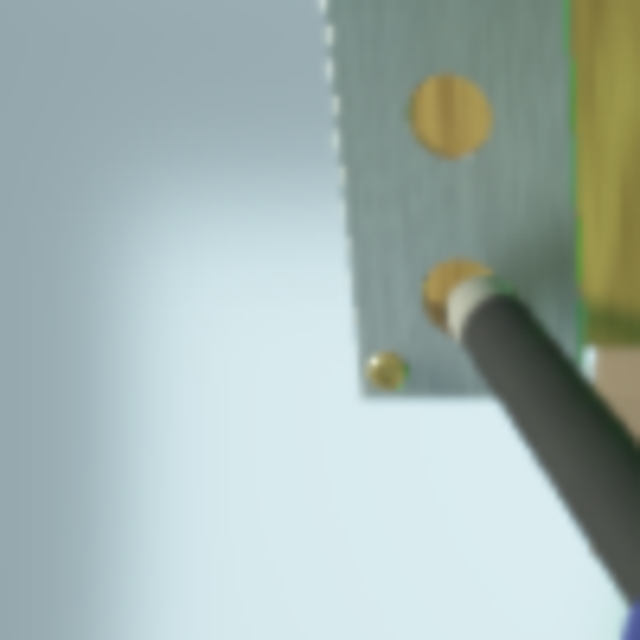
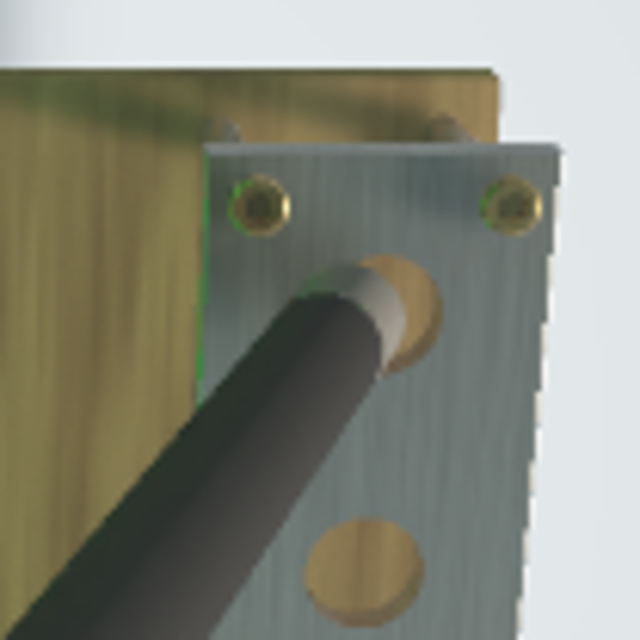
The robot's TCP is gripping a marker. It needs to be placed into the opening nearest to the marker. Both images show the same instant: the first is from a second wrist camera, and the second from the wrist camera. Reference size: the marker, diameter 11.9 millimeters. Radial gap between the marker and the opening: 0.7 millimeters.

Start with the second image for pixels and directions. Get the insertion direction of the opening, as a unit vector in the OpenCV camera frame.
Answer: [0.00, -0.32, 0.95]
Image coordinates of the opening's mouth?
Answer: (381, 316)
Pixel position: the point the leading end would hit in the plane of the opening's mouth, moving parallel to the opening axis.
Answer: (345, 307)
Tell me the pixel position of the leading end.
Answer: (350, 315)
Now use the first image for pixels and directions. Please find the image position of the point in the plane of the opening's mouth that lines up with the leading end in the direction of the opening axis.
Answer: (485, 303)
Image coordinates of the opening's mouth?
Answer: (461, 298)
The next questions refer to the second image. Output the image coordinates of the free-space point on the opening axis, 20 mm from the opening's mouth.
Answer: (418, 373)
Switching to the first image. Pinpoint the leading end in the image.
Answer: (482, 308)
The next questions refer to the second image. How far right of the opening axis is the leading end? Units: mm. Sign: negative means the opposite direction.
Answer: -3.9
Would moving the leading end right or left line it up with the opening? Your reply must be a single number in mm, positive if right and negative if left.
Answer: 3.9
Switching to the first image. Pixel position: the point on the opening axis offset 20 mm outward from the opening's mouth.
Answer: (436, 334)
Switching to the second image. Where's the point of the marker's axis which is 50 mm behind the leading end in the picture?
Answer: (240, 464)
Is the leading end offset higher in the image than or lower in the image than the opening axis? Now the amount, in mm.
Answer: higher, 0.9 mm
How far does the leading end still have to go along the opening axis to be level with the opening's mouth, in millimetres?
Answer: 3.0 mm
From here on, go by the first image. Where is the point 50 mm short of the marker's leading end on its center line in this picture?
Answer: (555, 408)
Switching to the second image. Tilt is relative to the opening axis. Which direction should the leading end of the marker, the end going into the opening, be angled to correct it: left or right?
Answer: left
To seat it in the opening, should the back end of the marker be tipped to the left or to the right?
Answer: right
